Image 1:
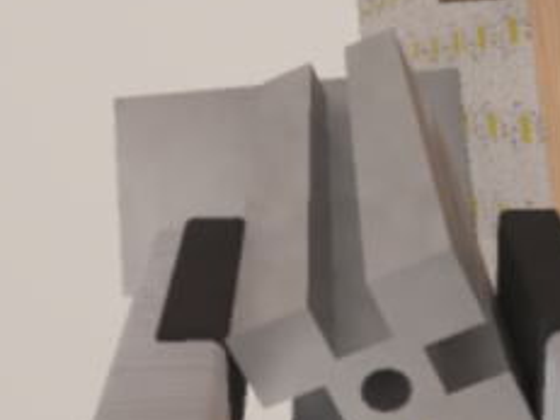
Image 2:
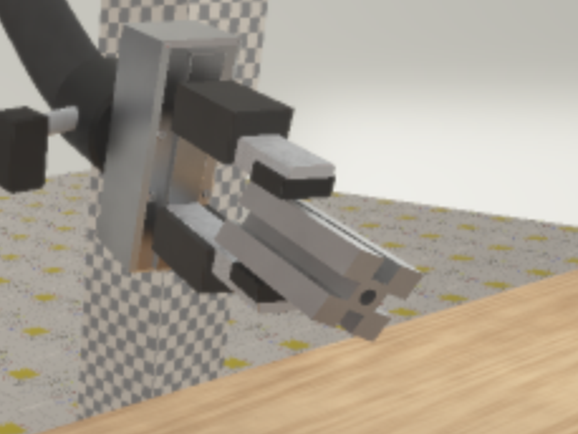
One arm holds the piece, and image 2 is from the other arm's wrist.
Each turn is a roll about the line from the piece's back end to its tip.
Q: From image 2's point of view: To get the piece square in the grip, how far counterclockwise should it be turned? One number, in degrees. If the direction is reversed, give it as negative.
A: 23

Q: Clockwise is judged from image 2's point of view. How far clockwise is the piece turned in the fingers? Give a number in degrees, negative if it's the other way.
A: 23

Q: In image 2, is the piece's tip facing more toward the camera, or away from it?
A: Toward
